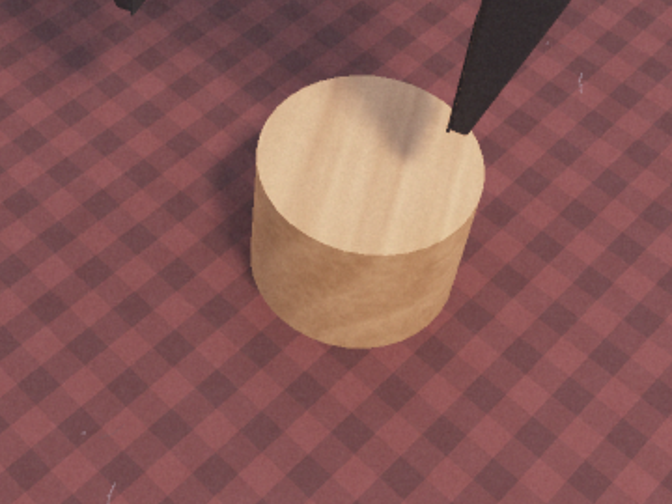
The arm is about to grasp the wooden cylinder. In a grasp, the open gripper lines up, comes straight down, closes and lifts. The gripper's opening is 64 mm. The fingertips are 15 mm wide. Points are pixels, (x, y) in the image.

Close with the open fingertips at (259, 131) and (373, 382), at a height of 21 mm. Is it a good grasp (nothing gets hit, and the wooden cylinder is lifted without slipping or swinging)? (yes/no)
yes
